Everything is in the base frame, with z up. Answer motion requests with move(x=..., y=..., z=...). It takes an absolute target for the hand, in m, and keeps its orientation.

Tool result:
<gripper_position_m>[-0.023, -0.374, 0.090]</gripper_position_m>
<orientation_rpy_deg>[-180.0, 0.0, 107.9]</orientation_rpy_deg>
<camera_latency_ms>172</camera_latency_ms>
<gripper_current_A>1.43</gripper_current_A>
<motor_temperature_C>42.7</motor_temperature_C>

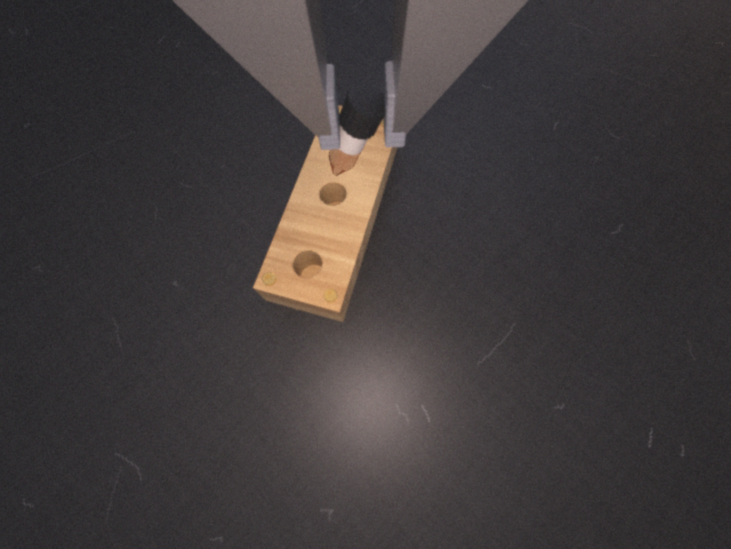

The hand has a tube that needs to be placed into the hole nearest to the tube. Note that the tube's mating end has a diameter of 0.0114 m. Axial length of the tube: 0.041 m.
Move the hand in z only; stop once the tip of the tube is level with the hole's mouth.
move(x=-0.023, y=-0.374, z=0.075)

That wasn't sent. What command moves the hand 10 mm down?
move(x=-0.023, y=-0.374, z=0.080)

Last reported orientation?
[-180.0, 0.0, 107.9]
